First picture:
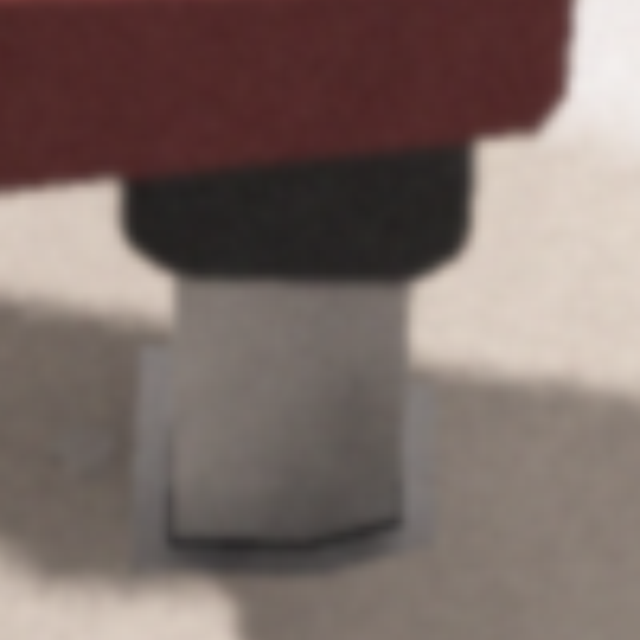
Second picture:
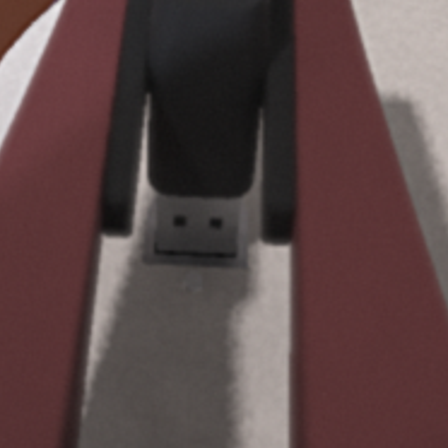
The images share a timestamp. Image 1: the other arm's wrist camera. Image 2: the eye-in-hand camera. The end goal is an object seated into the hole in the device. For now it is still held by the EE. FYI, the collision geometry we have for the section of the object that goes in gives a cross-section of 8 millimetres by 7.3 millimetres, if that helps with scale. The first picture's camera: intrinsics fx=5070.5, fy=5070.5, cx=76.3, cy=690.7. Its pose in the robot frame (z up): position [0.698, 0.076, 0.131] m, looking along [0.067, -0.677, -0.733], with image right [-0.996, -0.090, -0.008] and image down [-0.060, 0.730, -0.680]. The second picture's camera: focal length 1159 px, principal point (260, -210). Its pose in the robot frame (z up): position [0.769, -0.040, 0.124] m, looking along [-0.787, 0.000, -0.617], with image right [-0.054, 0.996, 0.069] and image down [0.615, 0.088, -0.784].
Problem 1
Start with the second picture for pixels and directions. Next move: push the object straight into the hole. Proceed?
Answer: Yes. It's lined up and straight, so slide it straight in.
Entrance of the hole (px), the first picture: (285, 461)
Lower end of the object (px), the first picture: (287, 458)
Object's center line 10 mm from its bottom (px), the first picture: (295, 229)
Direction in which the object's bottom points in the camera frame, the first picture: [0.01, 0.68, 0.73]
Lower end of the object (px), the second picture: (197, 220)
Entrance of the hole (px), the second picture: (197, 221)
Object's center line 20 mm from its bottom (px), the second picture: (205, 99)
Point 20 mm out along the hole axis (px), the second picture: (205, 101)
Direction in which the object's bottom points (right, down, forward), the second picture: [-0.07, 0.78, 0.62]
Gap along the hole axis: 0 mm
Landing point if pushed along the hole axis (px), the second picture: (197, 221)
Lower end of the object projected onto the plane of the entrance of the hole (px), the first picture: (287, 461)
